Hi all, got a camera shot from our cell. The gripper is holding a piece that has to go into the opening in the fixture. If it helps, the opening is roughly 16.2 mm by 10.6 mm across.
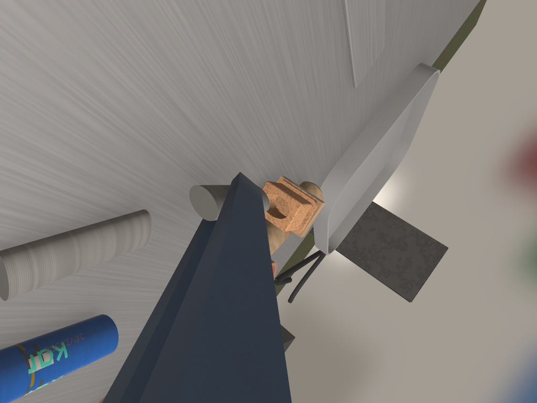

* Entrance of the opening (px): (275, 206)
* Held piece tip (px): (257, 198)
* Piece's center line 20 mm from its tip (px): (233, 200)
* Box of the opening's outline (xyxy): [262, 193, 289, 218]
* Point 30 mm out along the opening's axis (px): (246, 205)
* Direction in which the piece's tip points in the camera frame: [0.44, -0.05, 0.90]
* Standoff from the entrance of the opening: 21.2 mm
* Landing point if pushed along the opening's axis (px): (277, 199)
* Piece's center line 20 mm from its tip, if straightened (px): (234, 196)
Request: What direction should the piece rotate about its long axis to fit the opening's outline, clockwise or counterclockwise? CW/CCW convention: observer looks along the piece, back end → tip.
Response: Counterclockwise
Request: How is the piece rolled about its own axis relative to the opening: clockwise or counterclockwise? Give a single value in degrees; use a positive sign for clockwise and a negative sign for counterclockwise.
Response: 15
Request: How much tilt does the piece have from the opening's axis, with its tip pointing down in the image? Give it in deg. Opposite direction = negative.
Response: -4
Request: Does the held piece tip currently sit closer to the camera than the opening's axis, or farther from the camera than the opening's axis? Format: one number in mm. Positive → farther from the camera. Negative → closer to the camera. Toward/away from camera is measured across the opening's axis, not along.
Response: -0.8
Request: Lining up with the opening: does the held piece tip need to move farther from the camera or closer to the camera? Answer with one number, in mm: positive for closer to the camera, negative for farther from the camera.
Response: -0.8
